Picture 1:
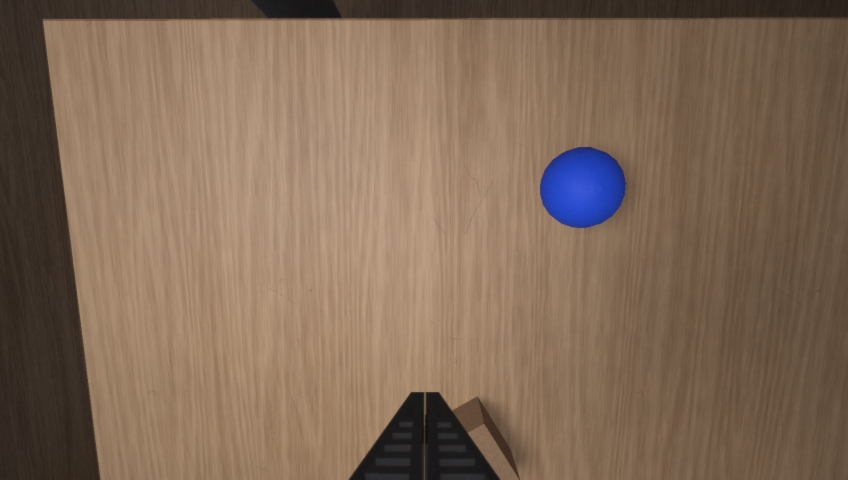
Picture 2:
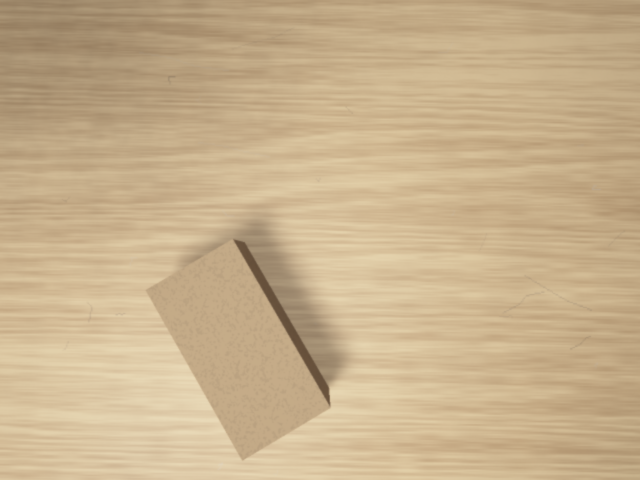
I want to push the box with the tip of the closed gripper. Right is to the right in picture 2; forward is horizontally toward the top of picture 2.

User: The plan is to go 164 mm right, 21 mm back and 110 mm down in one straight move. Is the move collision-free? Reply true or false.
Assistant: true
